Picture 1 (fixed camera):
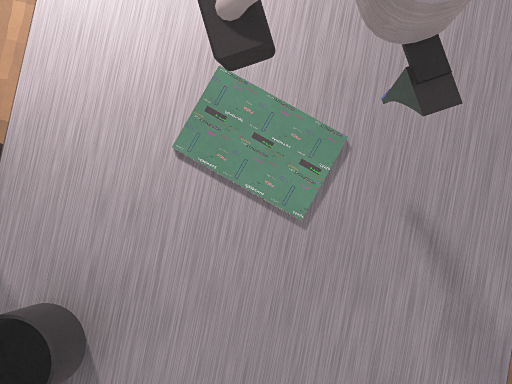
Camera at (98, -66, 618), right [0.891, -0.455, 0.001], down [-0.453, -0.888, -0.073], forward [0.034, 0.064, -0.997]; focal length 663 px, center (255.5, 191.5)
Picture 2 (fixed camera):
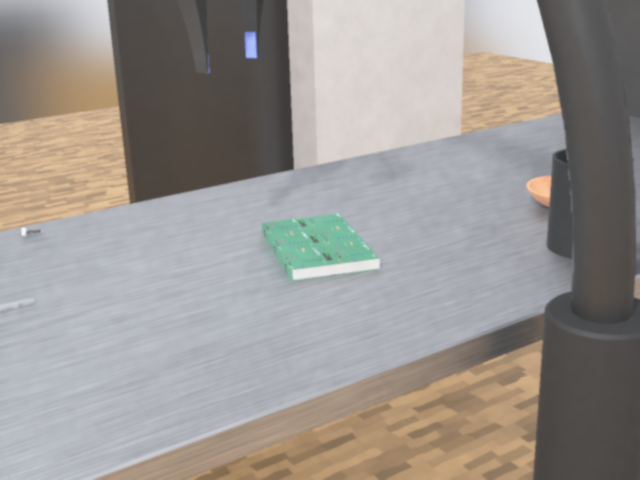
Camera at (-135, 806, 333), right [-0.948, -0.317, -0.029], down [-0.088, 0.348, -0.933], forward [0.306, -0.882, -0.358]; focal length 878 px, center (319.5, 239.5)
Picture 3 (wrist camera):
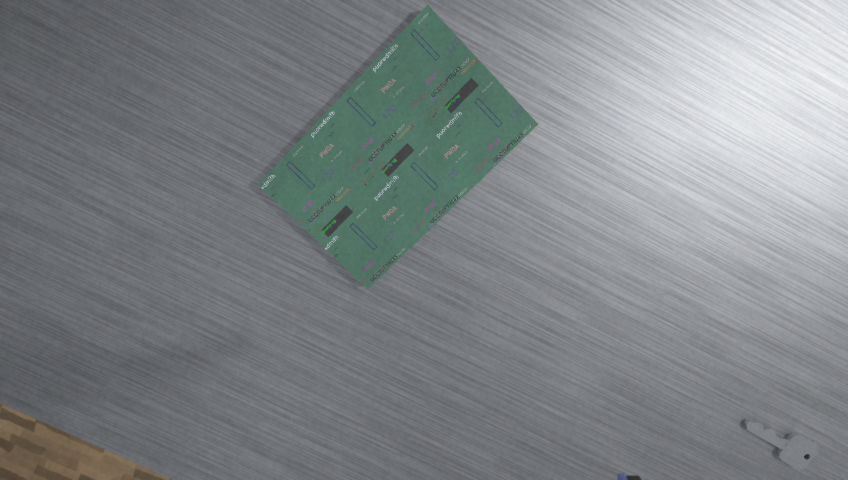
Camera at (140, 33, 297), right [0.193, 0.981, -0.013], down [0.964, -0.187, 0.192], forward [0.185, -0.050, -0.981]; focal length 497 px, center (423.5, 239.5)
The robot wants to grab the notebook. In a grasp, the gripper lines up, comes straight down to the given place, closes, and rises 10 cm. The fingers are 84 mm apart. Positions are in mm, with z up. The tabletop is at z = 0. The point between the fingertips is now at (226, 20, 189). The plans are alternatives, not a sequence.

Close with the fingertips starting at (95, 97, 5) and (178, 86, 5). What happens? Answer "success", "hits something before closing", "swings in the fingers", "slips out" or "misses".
slips out

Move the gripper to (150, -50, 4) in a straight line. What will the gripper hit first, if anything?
The notebook
